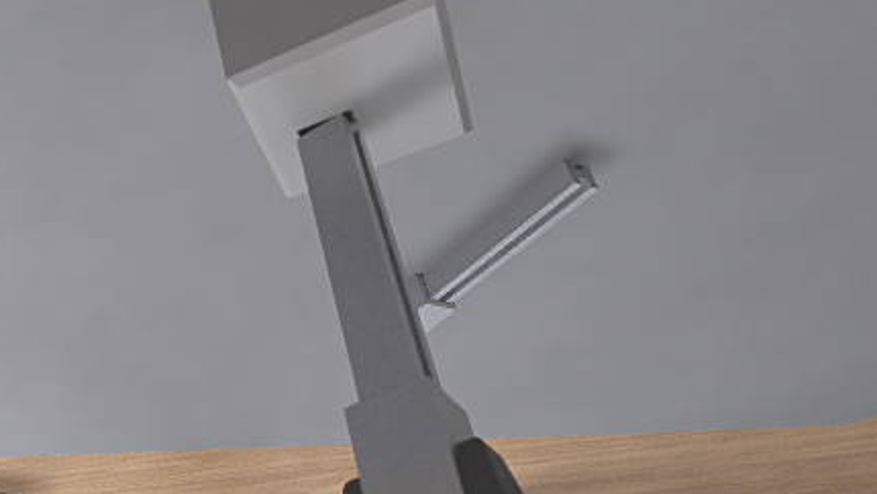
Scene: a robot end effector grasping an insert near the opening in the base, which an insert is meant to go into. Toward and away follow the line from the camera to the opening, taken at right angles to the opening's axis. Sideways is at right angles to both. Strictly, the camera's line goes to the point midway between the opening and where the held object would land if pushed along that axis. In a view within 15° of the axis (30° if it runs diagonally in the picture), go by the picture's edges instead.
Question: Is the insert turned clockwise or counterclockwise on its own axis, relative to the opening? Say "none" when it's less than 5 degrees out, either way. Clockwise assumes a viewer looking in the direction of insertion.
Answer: counterclockwise
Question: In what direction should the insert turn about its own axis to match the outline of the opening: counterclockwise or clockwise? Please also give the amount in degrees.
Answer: 13.9 degrees clockwise
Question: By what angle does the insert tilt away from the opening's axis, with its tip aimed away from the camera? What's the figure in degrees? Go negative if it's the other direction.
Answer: 5.9
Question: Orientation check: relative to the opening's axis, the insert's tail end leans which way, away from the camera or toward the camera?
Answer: toward
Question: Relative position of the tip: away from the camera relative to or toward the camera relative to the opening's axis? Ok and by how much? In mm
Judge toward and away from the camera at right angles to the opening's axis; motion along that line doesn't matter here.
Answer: 1.1 mm toward
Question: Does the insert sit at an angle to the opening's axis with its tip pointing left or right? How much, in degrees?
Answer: 0.5 degrees right
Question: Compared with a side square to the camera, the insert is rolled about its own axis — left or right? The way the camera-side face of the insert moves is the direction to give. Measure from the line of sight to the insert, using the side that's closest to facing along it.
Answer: left
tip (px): (330, 140)
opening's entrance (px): (330, 137)
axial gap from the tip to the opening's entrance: 1.8 mm
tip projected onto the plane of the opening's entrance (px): (328, 133)
